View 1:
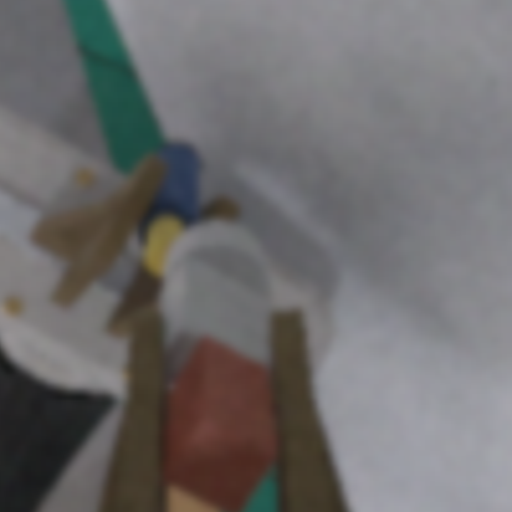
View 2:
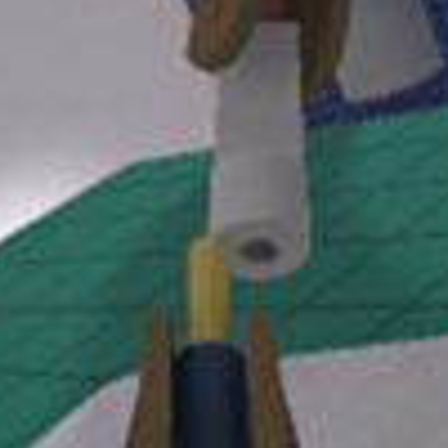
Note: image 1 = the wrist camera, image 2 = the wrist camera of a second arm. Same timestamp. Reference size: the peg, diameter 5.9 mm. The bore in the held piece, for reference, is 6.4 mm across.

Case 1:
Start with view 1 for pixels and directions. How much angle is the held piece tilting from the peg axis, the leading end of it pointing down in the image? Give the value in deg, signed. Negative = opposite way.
-4
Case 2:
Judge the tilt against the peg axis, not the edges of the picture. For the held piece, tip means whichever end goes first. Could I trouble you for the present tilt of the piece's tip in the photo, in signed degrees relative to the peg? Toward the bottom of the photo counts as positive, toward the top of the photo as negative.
-4°
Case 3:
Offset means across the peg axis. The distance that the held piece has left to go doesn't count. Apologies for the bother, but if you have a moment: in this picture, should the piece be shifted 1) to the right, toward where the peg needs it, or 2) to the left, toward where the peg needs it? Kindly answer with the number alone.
2
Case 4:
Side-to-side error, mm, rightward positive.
8 mm
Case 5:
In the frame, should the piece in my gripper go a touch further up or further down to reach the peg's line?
up
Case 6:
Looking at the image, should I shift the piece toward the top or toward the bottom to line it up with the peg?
Shift it toward the top of the image.
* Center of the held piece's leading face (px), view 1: x=216, y=270
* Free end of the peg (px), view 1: x=163, y=258
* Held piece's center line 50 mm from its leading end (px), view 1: x=218, y=380
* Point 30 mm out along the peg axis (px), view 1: x=156, y=303
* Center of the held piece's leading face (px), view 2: x=259, y=251
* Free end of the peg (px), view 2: x=208, y=244
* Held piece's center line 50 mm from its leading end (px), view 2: x=257, y=32
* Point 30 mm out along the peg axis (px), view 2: x=206, y=111
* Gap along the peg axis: 1 mm
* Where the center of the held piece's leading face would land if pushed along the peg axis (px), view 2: x=259, y=254
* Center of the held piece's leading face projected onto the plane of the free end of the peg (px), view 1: x=216, y=269
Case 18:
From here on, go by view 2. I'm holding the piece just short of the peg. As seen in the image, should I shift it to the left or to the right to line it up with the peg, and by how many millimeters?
To the left, 8 mm
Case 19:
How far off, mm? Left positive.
-8 mm
